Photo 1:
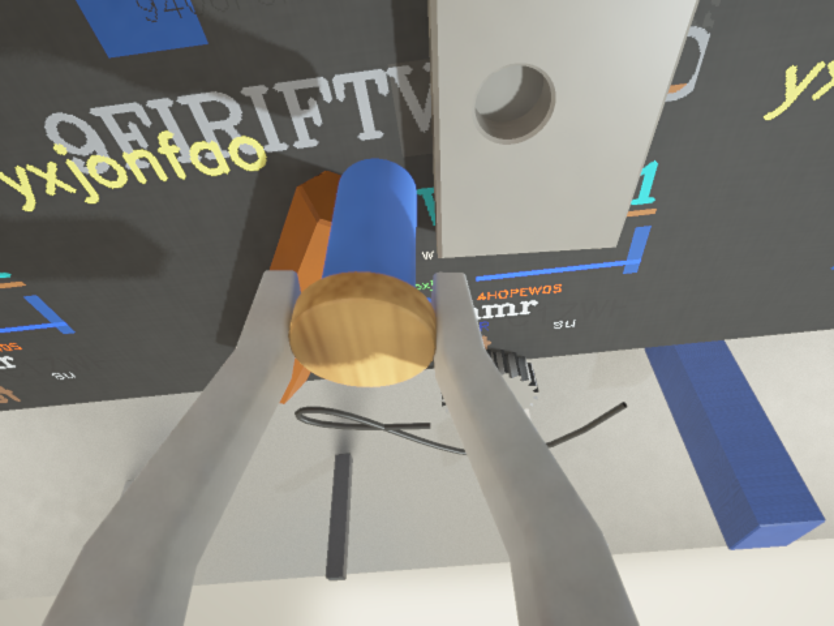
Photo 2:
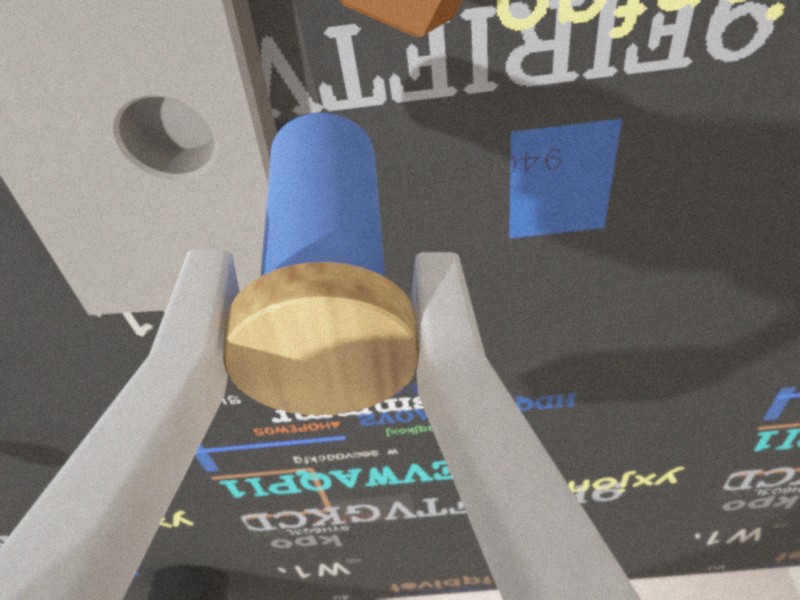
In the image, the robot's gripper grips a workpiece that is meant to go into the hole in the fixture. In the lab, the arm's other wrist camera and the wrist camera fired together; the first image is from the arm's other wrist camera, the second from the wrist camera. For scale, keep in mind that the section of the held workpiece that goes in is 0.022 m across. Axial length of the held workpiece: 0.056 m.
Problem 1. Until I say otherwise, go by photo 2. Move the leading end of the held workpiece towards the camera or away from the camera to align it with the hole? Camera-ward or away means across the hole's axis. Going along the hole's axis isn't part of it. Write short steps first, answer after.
Photo 2: tip at [323, 152], hole at [166, 140]
Photo 1: tip at [377, 188], hole at [513, 106]
Let g be the gap along the axis, d the offset away from photo 2's camera, and s the offset to the right in photo 2
s ≈ 34.8 mm
In photo 2 it looks -9.3 mm out along the axis: 0.62 g + 0.78 d - 0.12 s = -9.3
In photo 1 it looks 5.3 mm out along the axis: 0.48 g - 0.62 d - 0.62 s = 5.3
Solving: g = 23.4 mm, d = -25.2 mm
Answer: Away

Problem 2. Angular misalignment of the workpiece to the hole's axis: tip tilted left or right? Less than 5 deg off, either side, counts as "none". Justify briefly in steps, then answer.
Tip at [323, 152]
50 mm back along its center line: [323, 333]
If it were straight, that would be at [312, 334]
The difference has a component of 9.8 px right
At about 6.01 px/mm, that's 9.8 / 6.01 = 1.6 mm
Its tail end leans asin(1.6 / 50) = 2° that way, so its tip points left
Answer: none

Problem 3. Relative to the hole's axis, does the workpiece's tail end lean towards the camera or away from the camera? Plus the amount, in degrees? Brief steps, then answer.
Tip at [323, 152]
50 mm back along its center line: [323, 333]
If it were straight, that would be at [312, 334]
The difference has a component of 3.7 px towards the camera
At about 3.89 px/mm, that's 3.7 / 3.89 = 1.0 mm
Its tail end leans asin(1.0 / 50) = 1° that way, so its tip points away from the camera
Answer: Towards, 1 deg

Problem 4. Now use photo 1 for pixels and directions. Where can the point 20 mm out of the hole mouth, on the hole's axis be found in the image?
[525, 141]

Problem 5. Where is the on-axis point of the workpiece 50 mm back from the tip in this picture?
[365, 325]

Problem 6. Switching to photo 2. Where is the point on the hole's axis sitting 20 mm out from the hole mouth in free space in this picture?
[149, 191]

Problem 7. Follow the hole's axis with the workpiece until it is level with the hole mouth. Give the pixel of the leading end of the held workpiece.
[326, 93]

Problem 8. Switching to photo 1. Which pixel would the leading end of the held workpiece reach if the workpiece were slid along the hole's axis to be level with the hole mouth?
[379, 145]

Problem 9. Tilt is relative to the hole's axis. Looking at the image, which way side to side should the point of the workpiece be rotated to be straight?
Left

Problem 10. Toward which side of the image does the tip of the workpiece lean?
Right

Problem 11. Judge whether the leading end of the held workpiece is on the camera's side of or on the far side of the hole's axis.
Far side

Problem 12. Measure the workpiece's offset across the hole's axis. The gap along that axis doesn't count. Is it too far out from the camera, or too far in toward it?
Too far out from the camera, 5.0 mm.
